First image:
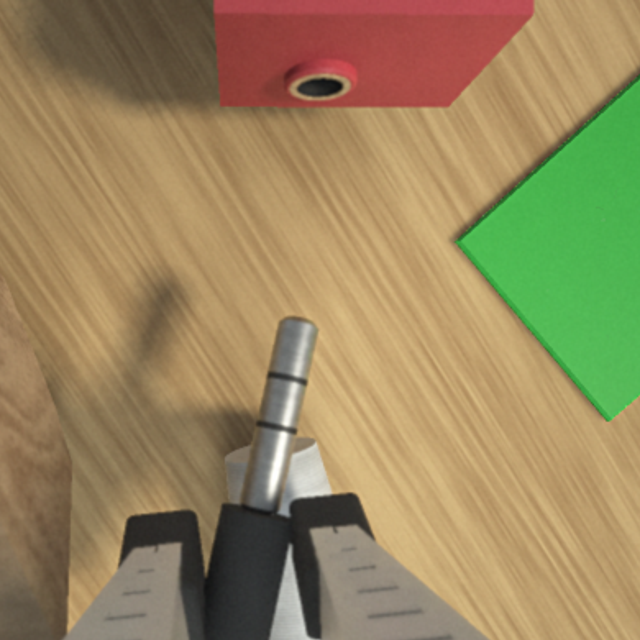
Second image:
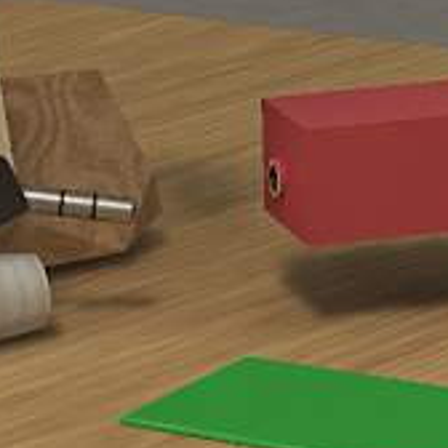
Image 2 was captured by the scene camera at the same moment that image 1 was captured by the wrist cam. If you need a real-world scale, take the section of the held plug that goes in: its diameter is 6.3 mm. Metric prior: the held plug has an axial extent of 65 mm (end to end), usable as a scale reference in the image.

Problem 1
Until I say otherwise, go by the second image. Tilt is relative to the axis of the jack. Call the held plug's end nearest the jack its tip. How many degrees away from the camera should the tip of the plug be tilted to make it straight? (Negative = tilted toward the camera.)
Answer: 10°
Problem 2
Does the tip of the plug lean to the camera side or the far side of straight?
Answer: It leans to the camera side, by 10°.
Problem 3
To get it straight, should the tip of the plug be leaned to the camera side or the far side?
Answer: Lean it 10° to the far side.
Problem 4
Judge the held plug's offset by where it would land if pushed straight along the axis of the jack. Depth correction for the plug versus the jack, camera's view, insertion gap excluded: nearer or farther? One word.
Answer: nearer
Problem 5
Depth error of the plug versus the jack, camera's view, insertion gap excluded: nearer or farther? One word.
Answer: farther
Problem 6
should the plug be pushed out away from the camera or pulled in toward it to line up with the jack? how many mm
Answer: pulled in toward the camera, 3.2 mm
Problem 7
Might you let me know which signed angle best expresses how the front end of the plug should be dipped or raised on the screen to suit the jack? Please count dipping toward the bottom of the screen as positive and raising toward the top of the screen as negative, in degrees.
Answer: -13°
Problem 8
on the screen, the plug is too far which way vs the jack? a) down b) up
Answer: a
